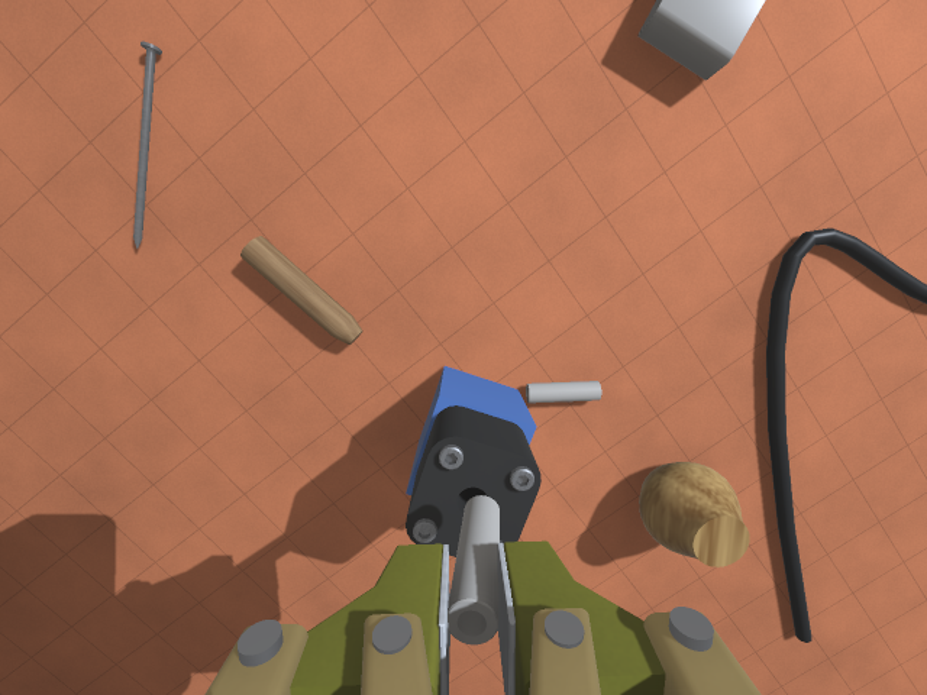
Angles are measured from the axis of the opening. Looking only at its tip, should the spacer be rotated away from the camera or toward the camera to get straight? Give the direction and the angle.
Toward the camera, 1.7°
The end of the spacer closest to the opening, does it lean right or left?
It leans right.
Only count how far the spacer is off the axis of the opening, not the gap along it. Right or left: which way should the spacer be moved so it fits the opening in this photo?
left
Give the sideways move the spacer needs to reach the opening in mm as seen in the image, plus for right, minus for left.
-2.1 mm
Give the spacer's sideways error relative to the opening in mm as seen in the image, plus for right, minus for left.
+2.1 mm
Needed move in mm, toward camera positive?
-5.5 mm
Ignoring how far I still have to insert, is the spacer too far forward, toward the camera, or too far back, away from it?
It's too far forward.
